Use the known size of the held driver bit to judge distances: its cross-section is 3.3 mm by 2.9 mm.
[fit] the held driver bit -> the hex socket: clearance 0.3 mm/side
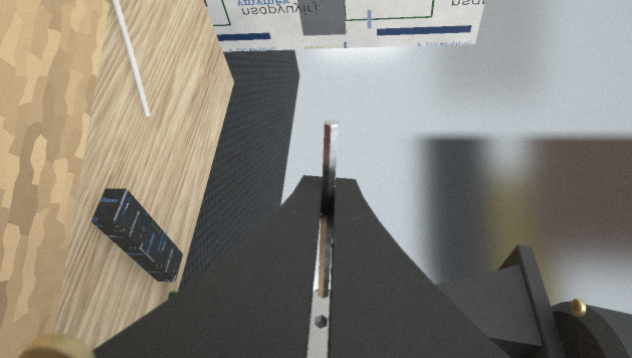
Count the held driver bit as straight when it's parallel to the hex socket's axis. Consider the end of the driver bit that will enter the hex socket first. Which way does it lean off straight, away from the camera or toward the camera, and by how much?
Toward the camera, 10°
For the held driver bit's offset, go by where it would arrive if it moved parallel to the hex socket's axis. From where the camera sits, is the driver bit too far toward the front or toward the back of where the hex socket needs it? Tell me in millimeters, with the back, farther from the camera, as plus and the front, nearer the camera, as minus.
+2 mm
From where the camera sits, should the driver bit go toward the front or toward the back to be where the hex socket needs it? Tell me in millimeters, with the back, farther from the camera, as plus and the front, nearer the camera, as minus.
-2 mm
